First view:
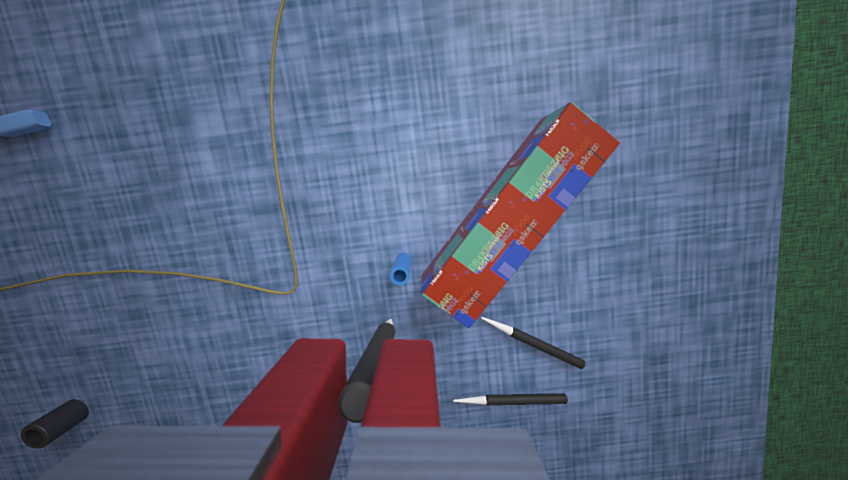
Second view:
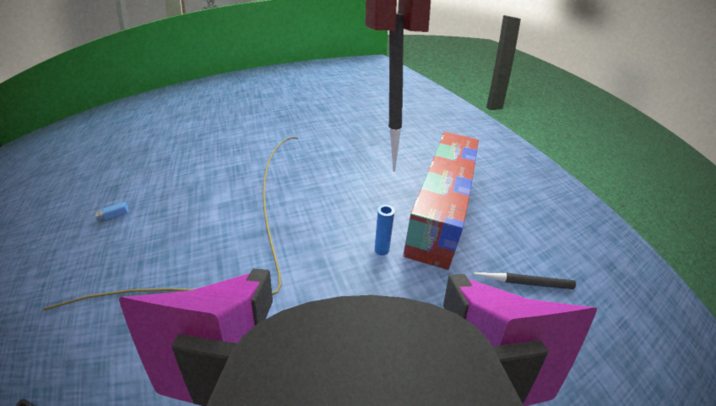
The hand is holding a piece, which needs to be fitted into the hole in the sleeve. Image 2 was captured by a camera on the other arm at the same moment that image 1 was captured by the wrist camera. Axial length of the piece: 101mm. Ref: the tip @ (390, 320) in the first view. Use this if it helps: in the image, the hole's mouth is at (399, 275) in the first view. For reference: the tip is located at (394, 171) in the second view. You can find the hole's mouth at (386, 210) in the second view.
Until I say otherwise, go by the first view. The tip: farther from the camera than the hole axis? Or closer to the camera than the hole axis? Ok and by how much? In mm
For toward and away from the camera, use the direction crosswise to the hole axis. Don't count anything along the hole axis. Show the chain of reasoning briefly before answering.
The first view: tip at (390, 320), hole at (399, 275)
The second view: tip at (394, 171), hole at (386, 210)
Let g be the gap along the axis, d the offset away from the first view's camera, and s the offset to the right in the first view
s ≈ 0.8 mm
In the first view it looks 24.5 mm out along the axis: 0.29 g + 0.96 d - 0.01 s = 24.5
In the second view it looks 25.9 mm out along the axis: 0.76 g - 0.64 d + 0.09 s = 25.9
Solving: g = 44.2 mm, d = 12.2 mm
Final answer: 12.2 mm farther

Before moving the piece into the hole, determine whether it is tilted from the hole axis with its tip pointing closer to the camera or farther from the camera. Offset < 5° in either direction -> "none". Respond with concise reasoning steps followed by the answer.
If it were straight, the piece would be seen about 25° from end-on
It's seen about 11° from end-on
Its back end leans 25 - 11 = 14° closer to the camera, so its tip points farther from the camera
Final answer: Farther
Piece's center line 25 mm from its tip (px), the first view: (386, 329)
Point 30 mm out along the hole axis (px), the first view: (396, 290)
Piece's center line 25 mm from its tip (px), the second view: (395, 134)
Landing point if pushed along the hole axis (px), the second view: (388, 220)
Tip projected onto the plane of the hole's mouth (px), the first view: (396, 292)

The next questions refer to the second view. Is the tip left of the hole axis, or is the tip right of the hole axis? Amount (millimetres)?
2.6 mm right

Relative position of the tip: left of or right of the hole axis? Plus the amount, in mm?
2.6 mm right
